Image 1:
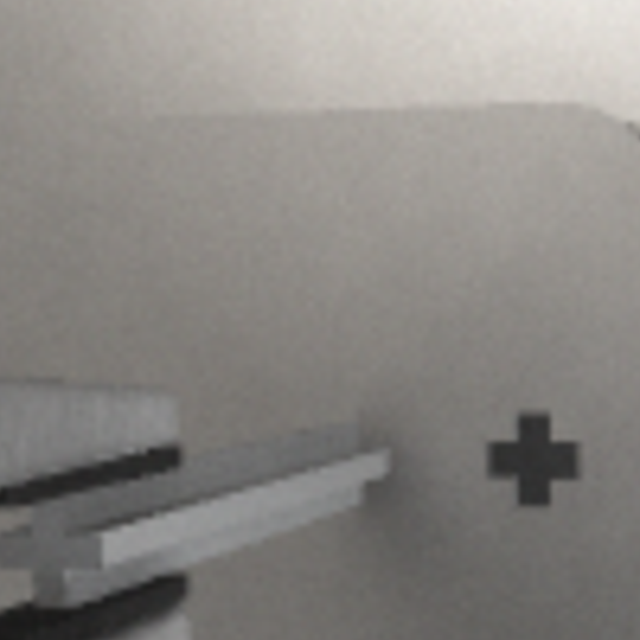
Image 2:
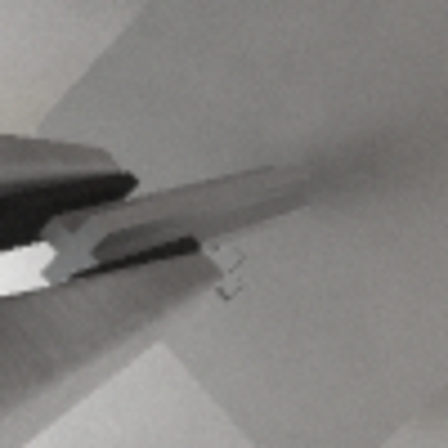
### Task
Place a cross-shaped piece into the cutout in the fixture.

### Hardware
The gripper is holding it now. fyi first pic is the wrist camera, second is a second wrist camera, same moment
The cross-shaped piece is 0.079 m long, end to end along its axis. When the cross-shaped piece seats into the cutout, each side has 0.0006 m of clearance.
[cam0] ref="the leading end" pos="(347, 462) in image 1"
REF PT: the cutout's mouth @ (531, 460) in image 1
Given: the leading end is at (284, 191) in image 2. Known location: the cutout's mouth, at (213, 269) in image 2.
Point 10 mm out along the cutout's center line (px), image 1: (510, 468)
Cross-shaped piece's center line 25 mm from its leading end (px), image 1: (274, 484)
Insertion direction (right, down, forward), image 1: [0.32, -0.05, 0.95]
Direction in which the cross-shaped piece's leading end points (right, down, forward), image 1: [0.32, -0.05, 0.95]
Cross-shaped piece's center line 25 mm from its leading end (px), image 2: (233, 206)
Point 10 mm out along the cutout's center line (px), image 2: (192, 278)
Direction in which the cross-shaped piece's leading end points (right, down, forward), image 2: [0.32, -0.05, 0.95]
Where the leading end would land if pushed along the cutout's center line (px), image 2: (294, 188)
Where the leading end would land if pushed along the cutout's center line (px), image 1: (361, 458)
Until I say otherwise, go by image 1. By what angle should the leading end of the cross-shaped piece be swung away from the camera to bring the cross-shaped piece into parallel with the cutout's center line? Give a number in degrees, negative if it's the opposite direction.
-0.1
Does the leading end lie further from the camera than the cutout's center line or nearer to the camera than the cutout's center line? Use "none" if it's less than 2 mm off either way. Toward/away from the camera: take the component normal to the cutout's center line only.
Further
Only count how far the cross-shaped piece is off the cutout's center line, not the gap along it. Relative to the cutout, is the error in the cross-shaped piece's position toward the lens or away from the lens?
Away from the lens
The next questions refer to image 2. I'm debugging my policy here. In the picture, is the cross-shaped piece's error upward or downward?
Upward
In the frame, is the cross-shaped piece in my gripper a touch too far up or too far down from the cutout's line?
up
